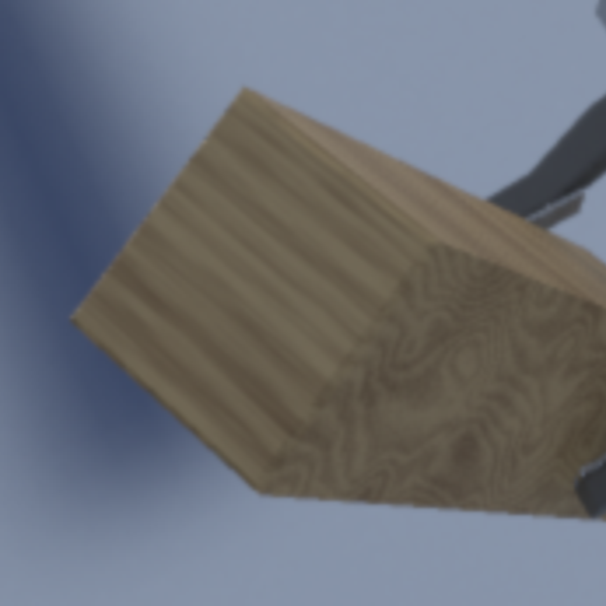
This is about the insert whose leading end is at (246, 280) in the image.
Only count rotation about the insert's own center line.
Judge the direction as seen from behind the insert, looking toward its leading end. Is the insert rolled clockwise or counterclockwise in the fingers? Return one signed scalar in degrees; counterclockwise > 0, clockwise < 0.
-19
